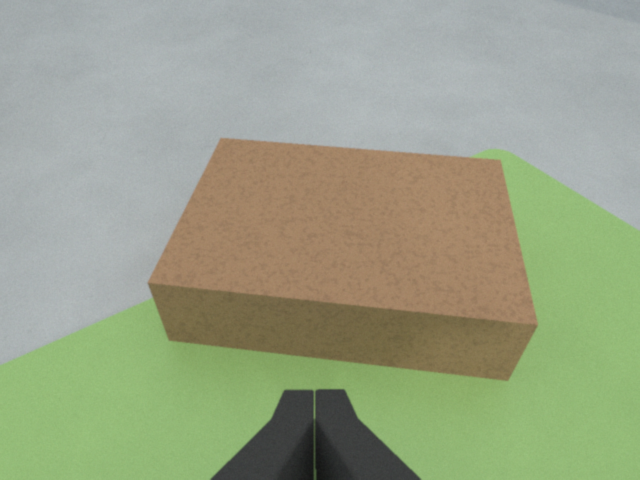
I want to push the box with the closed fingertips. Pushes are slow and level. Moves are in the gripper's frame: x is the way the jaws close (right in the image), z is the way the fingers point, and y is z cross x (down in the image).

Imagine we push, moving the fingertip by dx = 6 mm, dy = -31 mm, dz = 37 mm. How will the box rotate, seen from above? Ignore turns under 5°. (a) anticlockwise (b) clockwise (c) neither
c

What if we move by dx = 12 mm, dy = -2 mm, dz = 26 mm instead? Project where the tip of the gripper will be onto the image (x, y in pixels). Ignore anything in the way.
(351, 382)

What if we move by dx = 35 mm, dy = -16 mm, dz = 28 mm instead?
(418, 340)
